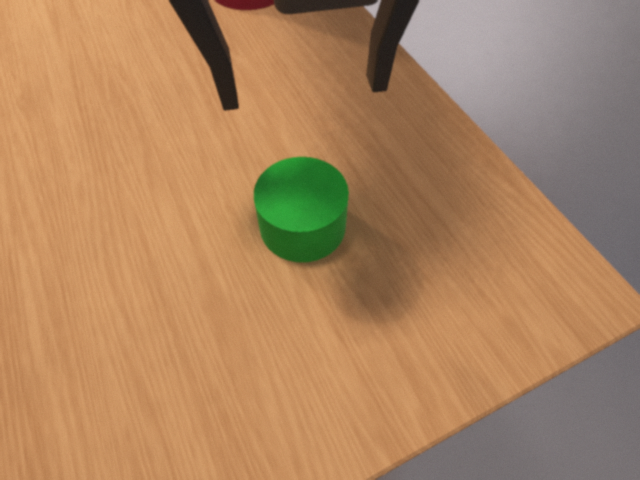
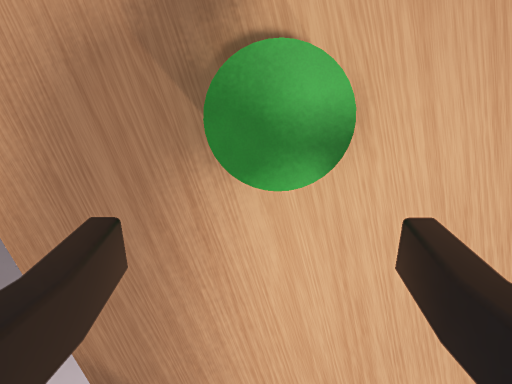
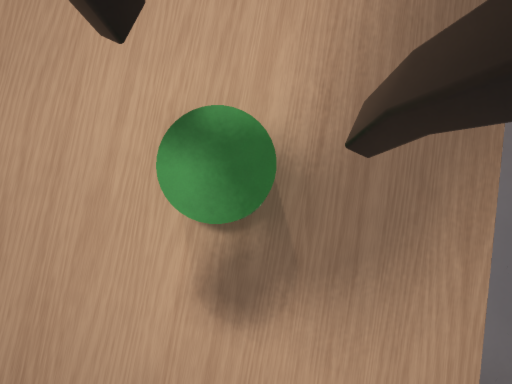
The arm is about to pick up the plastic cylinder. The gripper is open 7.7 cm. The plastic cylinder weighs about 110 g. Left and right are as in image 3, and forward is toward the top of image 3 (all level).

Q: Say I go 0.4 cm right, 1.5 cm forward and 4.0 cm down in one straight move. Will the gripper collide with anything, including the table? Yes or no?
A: No
